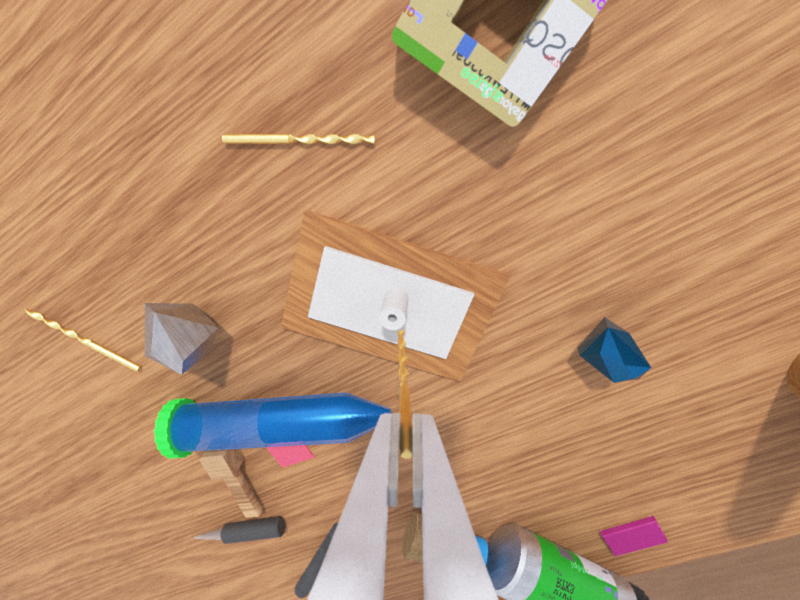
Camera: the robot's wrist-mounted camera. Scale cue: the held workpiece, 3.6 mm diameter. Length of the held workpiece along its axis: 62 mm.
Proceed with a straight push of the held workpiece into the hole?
No. Tilt the held workpiece's back end 6 degrees to the left, pivoting on its leading end. Move the held workpiece 4.7 mm to the left and 1.0 mm further from the camera. Then push it straight in.
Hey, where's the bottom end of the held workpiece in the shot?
(401, 331)
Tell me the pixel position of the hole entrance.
(392, 318)
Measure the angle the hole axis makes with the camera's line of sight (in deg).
31 degrees
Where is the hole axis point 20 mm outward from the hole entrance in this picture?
(386, 345)
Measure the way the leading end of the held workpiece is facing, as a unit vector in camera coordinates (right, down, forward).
[-0.02, -0.49, 0.87]
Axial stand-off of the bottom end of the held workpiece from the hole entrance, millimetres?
10.3 mm
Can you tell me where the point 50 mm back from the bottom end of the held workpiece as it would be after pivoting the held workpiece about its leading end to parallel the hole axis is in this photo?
(387, 420)
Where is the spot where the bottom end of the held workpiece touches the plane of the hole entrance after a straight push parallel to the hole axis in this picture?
(403, 318)
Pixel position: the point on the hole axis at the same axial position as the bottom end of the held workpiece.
(389, 331)
